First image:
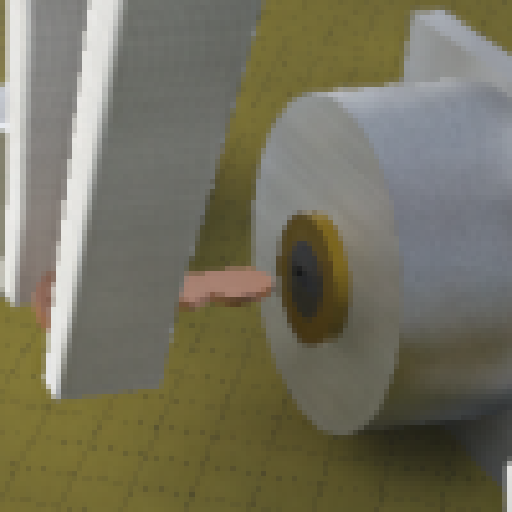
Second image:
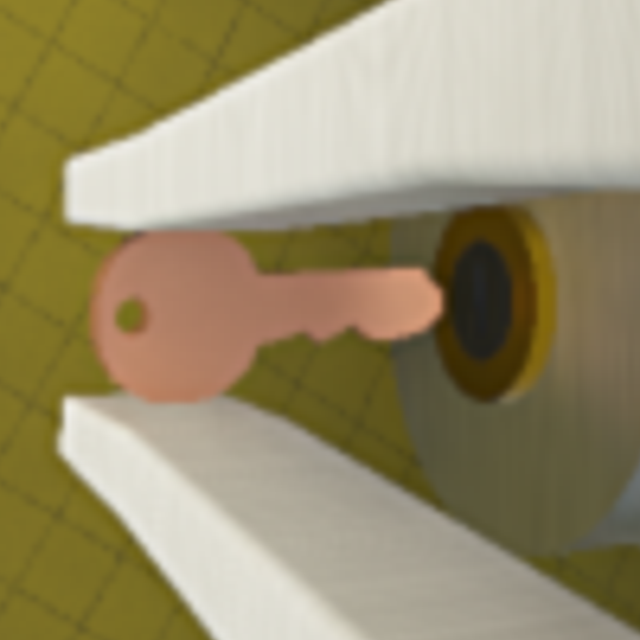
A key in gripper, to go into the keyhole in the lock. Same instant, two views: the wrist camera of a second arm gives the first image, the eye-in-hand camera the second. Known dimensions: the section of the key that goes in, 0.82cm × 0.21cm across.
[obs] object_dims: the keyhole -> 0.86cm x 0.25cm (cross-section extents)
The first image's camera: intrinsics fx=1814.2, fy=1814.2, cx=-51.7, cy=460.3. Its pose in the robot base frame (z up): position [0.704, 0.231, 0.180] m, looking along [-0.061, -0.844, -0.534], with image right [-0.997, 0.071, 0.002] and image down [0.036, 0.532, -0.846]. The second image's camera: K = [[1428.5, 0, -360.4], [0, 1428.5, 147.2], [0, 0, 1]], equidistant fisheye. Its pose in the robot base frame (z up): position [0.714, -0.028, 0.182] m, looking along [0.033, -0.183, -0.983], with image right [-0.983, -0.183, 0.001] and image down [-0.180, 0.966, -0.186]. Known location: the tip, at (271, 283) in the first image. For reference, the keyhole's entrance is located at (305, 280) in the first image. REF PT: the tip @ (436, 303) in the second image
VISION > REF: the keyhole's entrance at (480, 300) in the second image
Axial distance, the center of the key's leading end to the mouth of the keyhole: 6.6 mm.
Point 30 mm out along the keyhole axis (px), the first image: (146, 299)
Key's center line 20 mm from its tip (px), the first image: (164, 296)
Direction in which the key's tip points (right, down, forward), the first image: [0.97, -0.13, 0.22]
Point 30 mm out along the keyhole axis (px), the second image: (260, 310)
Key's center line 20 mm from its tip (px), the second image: (287, 309)
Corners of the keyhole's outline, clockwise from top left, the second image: (472, 265), (483, 263), (488, 336), (477, 337)
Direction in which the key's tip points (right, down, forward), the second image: [1.00, 0.00, 0.00]
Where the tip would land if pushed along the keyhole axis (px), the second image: (481, 300)
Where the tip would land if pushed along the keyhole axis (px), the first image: (305, 279)
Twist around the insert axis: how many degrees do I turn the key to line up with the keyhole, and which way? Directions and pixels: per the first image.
10°, counterclockwise
